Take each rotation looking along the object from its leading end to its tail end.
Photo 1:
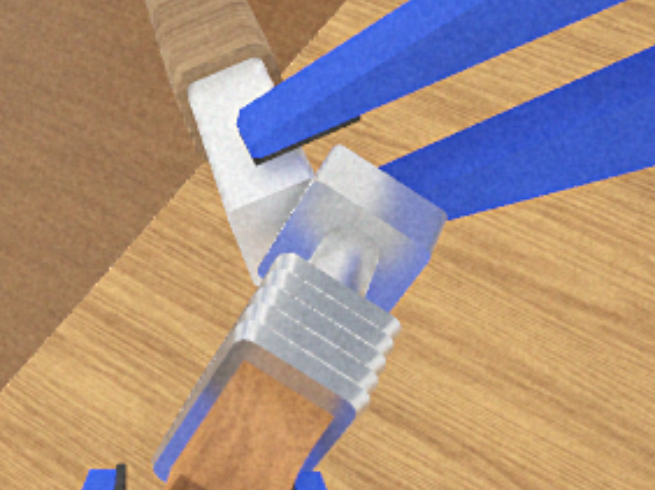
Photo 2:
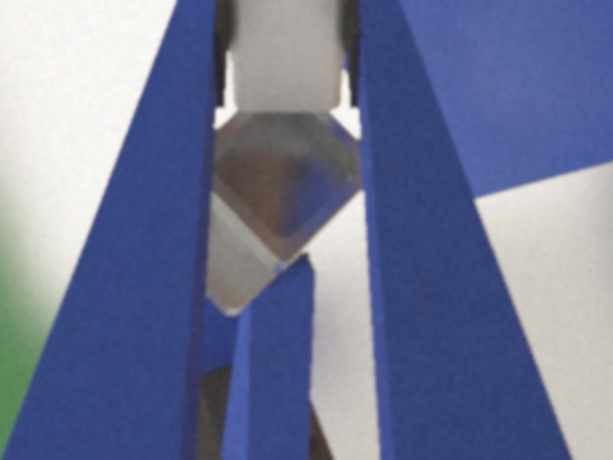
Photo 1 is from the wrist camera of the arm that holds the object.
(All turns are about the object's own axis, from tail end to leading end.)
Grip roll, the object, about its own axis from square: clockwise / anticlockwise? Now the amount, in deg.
Anticlockwise, 25°
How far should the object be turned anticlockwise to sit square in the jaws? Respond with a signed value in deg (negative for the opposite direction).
-25
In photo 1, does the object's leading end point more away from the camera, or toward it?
Away
